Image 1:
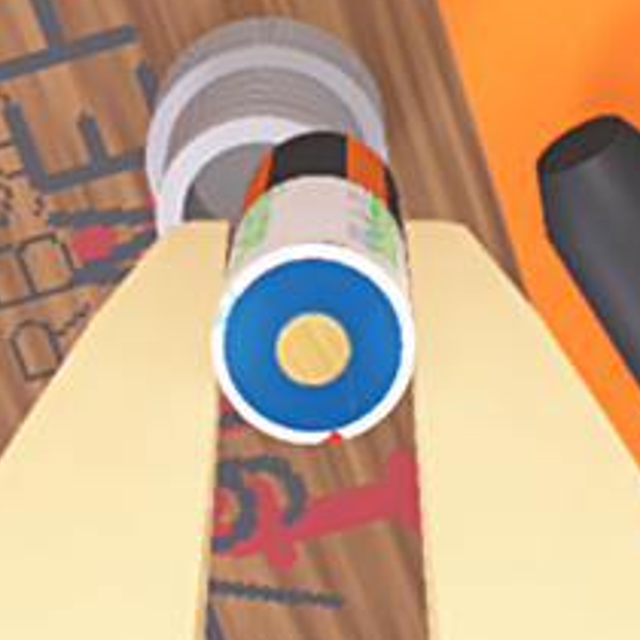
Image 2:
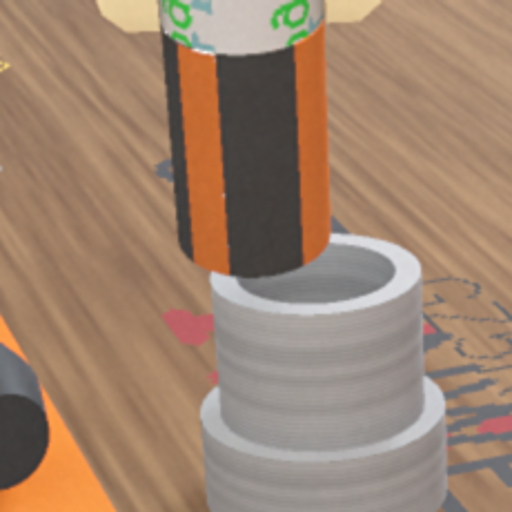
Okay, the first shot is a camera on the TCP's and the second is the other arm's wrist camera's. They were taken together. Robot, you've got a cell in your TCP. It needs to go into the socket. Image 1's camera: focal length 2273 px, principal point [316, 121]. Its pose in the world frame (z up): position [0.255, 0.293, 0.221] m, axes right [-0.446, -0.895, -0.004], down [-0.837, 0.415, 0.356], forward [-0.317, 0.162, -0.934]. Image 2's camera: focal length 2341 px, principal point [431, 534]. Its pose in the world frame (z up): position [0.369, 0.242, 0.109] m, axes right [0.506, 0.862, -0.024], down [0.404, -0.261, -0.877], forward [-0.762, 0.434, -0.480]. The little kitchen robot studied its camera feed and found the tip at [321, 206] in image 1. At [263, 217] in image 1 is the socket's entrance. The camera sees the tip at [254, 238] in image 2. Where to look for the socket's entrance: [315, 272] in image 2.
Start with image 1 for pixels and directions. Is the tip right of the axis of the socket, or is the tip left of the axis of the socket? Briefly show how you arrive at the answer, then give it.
Tip at [321, 206], socket at [263, 217]
Gap along the axis ≈ 5.1 mm
Pushed straight in, it lands at [321, 185]
Its miss has a component of 57.7 px right
Scale that way ≈ 10.61 px/mm
Offset = 57.7 / 10.61 = 5.4 mm
So: Right
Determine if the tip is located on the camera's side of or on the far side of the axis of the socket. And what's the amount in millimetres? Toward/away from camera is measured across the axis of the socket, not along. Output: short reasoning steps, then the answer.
Image 1: tip at [321, 206], socket at [263, 217]
Image 2: tip at [254, 238], socket at [315, 272]
Let g be the gap along the axis, d the offset away from image 1's camera, and s the offset to the right in image 1
s ≈ 5.4 mm
In image 1 it looks -1.3 mm out along the axis: 0.4 g + 0.92 d - 0.03 s = -1.3
In image 2 it looks 3.5 mm out along the axis: 0.93 g + 0.38 d + 0.01 s = 3.5
Solving: g = 5.1 mm, d = -3.5 mm
So: 3.5 mm to the camera's side
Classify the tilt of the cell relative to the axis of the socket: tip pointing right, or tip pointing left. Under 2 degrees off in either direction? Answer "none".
none
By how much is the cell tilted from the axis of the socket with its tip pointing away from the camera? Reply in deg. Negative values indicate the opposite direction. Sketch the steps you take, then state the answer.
If it were straight, the cell would be seen about 23° from end-on
It's seen about 11° from end-on
Its rear end leans 23 - 11 = 12° towards the camera, so its tip points away from the camera
So: 12
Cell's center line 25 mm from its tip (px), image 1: [318, 267]
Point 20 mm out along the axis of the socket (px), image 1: [257, 308]
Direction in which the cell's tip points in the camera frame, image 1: [0.01, -0.16, 0.99]
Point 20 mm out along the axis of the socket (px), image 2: [305, 70]
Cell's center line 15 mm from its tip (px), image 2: [246, 96]
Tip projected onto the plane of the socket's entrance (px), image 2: [258, 288]
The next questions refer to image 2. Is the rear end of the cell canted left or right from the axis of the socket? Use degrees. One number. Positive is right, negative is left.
1
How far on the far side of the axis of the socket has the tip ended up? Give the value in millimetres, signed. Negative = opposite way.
-3.2
